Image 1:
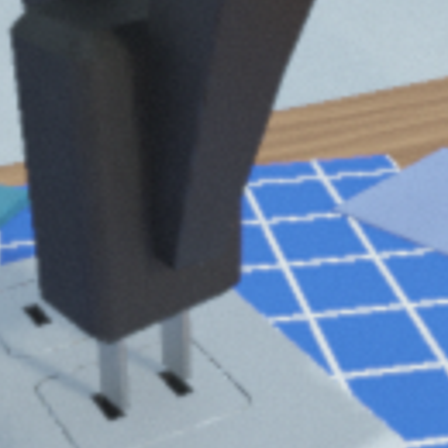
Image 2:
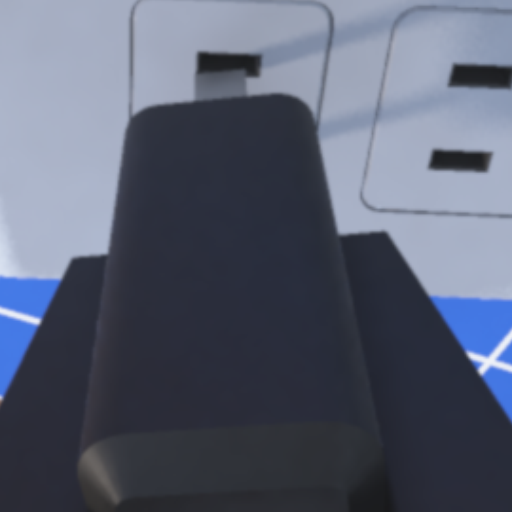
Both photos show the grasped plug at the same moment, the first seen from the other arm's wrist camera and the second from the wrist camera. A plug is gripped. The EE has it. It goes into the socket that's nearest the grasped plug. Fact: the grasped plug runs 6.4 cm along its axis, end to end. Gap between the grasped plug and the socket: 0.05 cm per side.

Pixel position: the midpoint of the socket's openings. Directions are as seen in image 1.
(142, 393)
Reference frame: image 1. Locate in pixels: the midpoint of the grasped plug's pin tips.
(146, 386)
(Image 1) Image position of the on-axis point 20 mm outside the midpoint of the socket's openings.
(136, 293)
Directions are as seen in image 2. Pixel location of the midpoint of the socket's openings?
(225, 108)
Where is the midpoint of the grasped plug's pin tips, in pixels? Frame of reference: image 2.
(225, 119)
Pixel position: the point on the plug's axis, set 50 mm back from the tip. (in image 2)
(237, 432)
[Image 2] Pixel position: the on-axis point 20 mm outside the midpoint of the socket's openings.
(229, 199)
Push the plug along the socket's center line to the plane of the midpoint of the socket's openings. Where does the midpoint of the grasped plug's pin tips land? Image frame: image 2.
(224, 115)
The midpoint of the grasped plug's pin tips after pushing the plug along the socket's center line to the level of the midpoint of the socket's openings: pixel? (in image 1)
(147, 392)
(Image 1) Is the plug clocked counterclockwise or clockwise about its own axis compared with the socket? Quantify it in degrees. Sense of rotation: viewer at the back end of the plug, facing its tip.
Counterclockwise, 9°
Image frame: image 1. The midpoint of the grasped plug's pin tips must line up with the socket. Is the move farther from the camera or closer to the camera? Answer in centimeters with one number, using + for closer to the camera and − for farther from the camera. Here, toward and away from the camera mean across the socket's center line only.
0.04
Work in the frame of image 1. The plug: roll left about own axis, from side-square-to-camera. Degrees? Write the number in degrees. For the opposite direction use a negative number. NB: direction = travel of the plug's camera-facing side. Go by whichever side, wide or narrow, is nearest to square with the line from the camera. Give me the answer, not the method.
-34
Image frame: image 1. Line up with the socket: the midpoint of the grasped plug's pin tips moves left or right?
Left
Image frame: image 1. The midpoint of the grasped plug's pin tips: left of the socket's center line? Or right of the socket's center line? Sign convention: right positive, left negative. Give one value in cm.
0.08
